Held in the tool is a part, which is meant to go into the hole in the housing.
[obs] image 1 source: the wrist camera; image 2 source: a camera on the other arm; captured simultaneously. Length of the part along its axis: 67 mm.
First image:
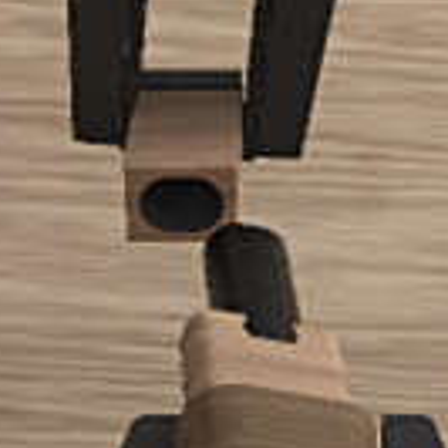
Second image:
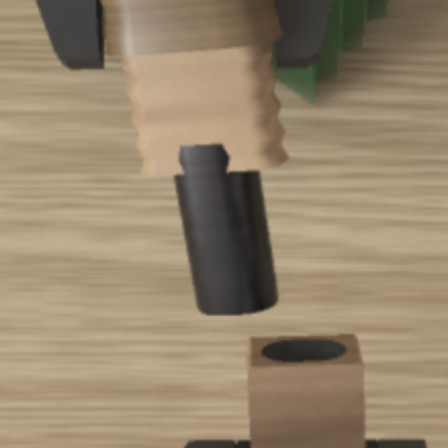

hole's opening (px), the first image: [181, 204]
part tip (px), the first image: [244, 250]
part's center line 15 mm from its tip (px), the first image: [259, 340]
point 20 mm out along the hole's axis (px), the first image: [169, 318]
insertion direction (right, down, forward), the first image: [0.00, -0.35, 0.94]
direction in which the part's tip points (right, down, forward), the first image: [-0.11, -0.36, 0.93]
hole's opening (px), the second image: [303, 350]
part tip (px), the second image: [238, 305]
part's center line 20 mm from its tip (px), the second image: [209, 128]
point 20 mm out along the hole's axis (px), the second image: [298, 174]
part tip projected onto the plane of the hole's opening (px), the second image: [240, 343]
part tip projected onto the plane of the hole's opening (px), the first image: [245, 226]
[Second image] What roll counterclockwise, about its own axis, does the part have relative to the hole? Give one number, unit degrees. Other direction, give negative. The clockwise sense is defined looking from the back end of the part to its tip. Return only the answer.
-17
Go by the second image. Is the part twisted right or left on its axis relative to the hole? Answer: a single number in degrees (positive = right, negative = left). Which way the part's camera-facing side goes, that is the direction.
-17
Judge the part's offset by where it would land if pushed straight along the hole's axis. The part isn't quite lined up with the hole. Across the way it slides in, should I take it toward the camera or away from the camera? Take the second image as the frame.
toward
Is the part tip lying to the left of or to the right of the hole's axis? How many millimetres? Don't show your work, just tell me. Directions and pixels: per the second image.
7.0 mm left
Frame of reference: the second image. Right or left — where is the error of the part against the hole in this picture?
Left
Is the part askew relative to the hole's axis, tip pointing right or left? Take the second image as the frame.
right
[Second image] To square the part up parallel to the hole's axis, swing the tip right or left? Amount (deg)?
6° left
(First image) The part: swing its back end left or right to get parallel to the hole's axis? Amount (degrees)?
6° left
